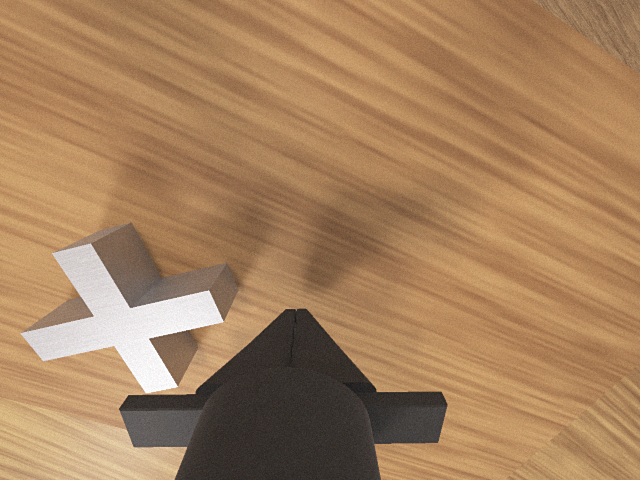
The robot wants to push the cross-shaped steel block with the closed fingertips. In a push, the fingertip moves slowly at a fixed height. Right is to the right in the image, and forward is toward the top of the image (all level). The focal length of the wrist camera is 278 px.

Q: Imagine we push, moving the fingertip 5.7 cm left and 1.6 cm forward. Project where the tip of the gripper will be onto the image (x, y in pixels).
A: (184, 293)

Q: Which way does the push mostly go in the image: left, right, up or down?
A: left

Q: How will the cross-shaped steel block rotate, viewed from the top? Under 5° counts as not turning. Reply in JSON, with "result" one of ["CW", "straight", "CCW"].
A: {"result": "CCW"}

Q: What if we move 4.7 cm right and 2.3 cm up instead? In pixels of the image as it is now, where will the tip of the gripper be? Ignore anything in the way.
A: (394, 346)

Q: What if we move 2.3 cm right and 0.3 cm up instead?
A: (339, 319)

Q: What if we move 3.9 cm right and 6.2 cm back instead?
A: (361, 397)

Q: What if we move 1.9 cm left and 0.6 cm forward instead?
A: (261, 308)
